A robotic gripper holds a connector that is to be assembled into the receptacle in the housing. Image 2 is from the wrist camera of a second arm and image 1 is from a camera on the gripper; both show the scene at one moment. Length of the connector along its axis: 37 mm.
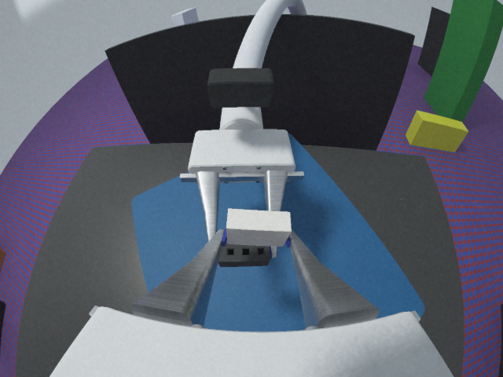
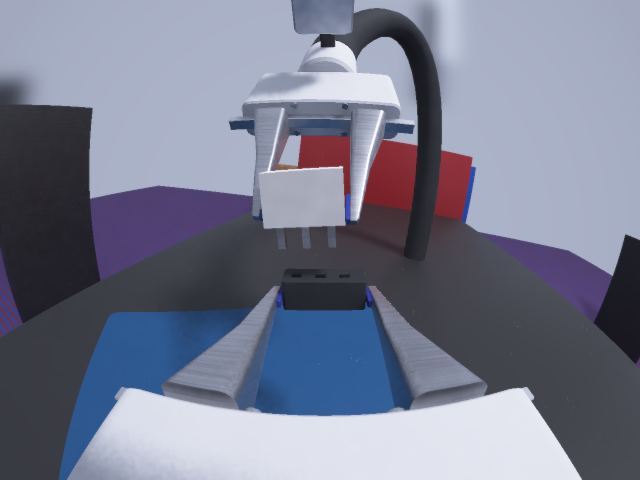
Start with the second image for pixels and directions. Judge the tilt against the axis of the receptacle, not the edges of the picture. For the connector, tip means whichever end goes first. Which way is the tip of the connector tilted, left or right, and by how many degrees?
Right, 3 degrees

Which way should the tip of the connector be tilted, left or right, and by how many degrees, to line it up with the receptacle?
Left, 3 degrees

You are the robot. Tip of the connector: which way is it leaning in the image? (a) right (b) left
a

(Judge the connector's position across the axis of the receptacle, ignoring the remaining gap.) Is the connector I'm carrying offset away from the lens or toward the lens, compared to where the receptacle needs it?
It's offset toward the lens.

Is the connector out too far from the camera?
No

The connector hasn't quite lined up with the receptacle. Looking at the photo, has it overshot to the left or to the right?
It has overshot to the left.

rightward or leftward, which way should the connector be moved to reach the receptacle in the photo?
rightward

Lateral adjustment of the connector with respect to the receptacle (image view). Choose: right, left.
Right

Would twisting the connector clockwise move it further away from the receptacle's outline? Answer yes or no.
Yes

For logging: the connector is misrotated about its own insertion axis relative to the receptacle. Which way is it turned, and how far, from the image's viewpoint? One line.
clockwise 4 degrees

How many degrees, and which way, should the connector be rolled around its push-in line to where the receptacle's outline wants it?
4° counterclockwise.
